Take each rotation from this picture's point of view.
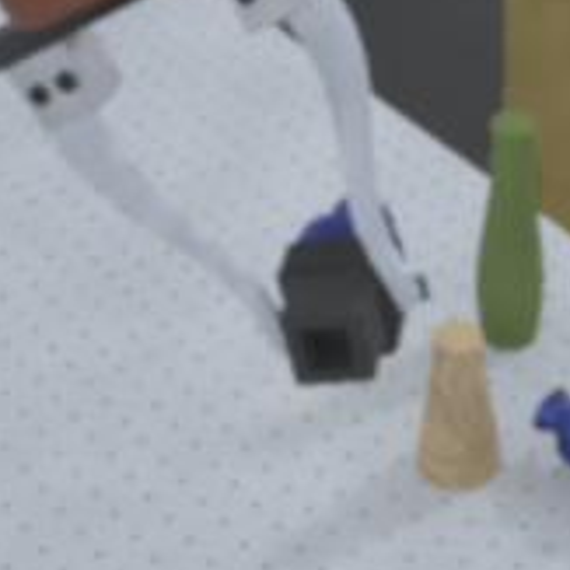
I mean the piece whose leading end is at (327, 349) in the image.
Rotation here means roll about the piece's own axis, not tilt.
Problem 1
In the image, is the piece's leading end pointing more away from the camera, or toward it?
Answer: Toward

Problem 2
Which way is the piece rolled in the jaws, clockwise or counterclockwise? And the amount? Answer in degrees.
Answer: Clockwise, 18 degrees
